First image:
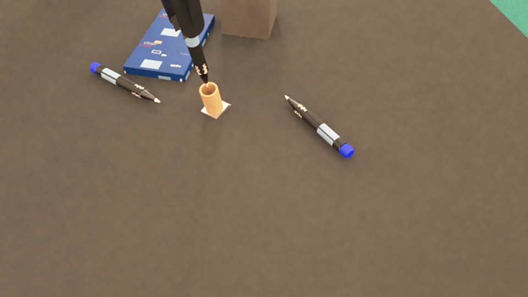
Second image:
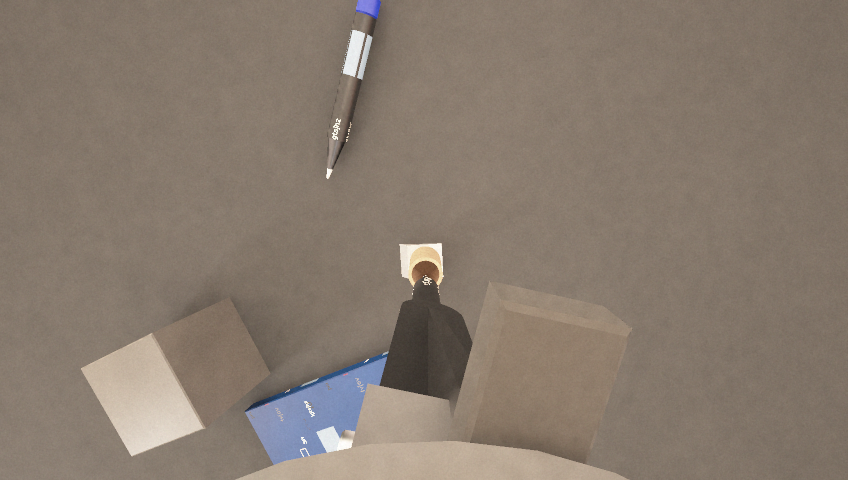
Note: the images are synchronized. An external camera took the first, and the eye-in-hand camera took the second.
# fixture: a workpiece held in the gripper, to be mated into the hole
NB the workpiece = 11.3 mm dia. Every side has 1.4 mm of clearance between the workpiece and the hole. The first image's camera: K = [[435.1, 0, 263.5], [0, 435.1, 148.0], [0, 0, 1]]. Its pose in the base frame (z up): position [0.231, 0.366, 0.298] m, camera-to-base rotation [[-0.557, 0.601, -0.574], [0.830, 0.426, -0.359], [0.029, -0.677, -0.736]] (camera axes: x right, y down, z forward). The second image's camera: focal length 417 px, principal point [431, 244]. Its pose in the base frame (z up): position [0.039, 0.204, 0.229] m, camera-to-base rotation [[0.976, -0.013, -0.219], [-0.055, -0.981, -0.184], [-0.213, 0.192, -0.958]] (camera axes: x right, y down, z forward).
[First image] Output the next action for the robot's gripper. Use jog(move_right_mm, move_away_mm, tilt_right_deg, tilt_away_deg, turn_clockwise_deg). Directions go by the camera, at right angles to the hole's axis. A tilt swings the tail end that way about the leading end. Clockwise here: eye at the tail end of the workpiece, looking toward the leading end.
jog(0.0, 0.0, 0, 0, 0)
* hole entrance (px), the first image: [208, 89]
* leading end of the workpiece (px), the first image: [207, 86]
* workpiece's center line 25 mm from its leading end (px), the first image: [201, 68]
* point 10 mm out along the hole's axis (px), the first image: [206, 82]
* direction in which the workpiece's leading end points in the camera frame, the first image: [0.10, 0.52, 0.85]
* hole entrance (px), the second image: [425, 274]
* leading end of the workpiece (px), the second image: [425, 276]
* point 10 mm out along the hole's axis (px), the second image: [425, 279]
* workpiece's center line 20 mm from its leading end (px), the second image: [425, 288]
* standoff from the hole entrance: 4.4 mm
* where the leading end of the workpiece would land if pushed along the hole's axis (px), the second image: [425, 274]
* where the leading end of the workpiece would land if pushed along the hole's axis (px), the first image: [208, 89]
